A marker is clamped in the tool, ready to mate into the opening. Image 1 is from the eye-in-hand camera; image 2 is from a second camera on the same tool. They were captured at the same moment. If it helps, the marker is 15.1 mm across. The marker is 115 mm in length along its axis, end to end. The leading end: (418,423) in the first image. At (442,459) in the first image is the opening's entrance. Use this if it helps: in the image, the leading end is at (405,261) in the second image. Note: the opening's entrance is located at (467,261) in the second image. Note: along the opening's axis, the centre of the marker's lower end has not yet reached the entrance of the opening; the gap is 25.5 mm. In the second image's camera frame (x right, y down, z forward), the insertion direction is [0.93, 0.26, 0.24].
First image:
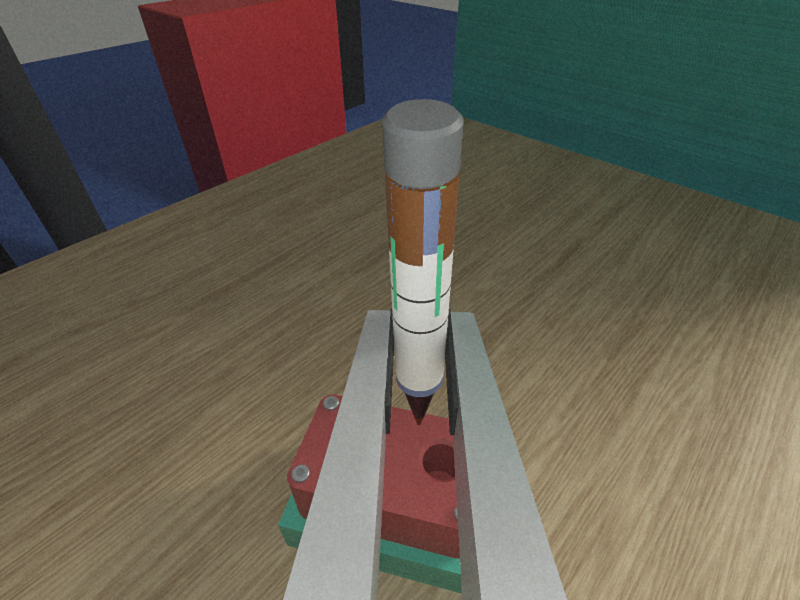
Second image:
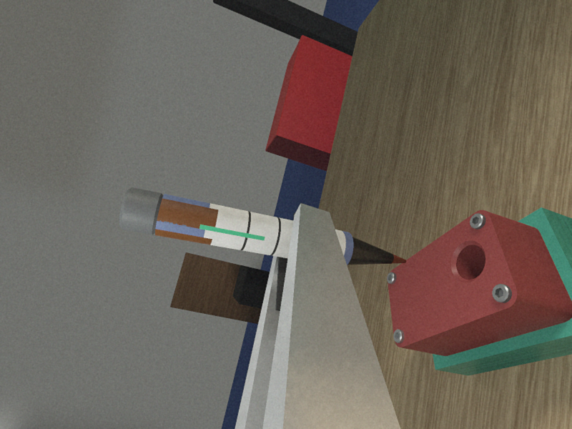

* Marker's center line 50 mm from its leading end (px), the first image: (420,338)
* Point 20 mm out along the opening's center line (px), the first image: (445,432)
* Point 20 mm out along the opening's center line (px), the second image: (429,250)
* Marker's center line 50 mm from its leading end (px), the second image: (300,241)
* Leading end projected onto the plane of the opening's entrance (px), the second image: (451,274)
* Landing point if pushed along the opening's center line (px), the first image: (417,458)
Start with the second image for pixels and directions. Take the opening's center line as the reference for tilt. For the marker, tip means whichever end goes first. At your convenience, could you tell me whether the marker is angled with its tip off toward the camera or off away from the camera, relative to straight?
Away
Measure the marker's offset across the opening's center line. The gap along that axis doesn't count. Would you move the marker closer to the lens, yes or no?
Yes
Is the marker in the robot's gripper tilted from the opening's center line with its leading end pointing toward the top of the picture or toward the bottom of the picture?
Up
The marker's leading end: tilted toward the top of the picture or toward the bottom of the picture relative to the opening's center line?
Up
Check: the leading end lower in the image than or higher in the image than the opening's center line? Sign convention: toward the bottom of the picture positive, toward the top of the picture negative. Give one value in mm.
7
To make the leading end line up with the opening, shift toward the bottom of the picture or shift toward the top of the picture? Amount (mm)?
Up, 7 mm
